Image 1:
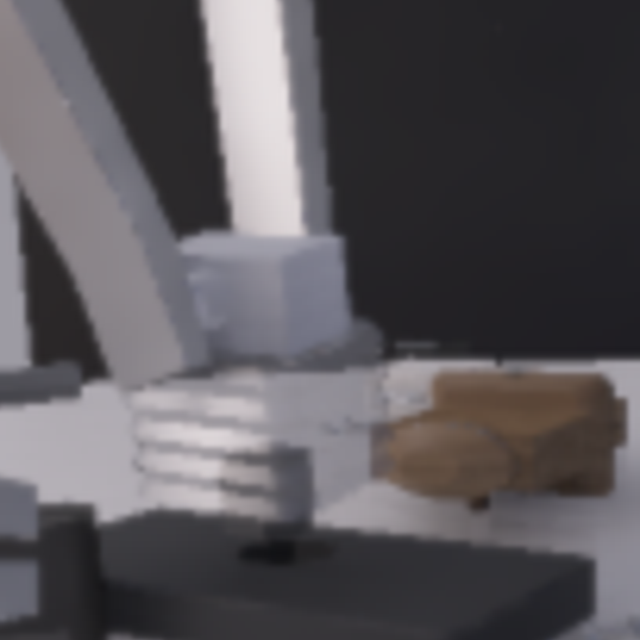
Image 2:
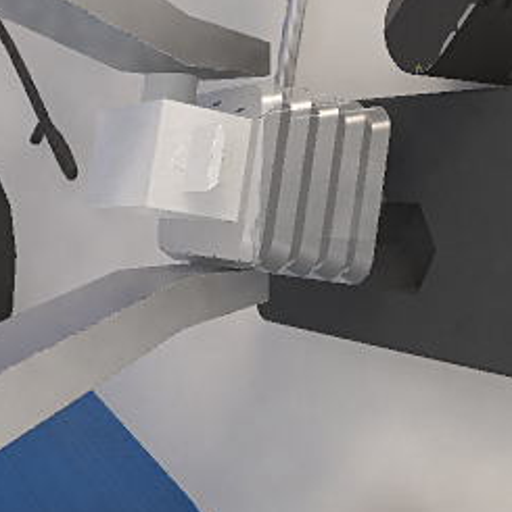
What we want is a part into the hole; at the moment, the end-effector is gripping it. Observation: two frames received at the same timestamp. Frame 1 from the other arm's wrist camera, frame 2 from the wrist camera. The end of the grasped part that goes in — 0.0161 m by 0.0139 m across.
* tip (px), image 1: (271, 523)
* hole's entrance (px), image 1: (286, 551)
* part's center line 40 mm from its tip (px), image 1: (243, 279)
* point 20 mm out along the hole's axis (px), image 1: (279, 433)
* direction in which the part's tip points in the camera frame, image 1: [0.13, 0.93, 0.35]
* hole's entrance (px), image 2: (401, 247)
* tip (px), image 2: (360, 201)
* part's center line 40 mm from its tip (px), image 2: (152, 161)
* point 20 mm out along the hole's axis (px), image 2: (309, 248)
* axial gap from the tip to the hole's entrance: 7 mm
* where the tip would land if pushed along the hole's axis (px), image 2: (390, 202)
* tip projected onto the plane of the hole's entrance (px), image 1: (273, 564)
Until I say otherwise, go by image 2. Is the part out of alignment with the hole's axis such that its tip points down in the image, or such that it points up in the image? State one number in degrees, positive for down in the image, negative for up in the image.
8
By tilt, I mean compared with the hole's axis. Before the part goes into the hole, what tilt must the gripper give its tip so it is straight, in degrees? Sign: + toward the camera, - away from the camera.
-3°
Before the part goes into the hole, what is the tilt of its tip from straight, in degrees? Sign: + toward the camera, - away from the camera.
+3°
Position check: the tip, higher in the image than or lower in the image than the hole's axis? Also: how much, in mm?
higher, 8 mm
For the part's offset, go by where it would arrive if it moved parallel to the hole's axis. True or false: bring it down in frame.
True
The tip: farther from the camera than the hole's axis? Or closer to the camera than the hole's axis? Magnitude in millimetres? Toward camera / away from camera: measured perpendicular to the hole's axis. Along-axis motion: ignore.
farther, 3 mm
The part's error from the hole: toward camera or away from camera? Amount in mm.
Away from camera, 3 mm.
